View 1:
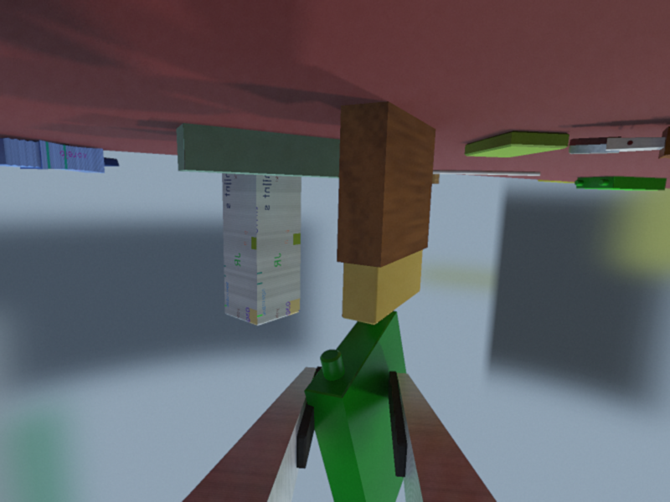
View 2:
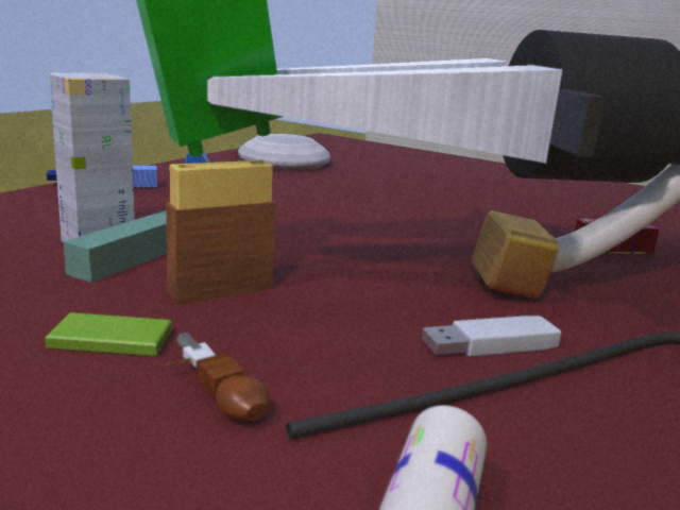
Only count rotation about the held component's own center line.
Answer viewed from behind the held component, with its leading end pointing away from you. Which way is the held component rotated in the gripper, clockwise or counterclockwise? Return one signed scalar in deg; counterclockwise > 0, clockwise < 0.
22

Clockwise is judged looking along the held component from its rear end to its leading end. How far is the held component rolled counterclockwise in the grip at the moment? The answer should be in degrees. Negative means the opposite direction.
22

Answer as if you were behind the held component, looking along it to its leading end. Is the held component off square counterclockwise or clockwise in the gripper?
Counterclockwise

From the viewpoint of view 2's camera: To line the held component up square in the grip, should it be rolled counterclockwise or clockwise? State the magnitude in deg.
Clockwise, 22°
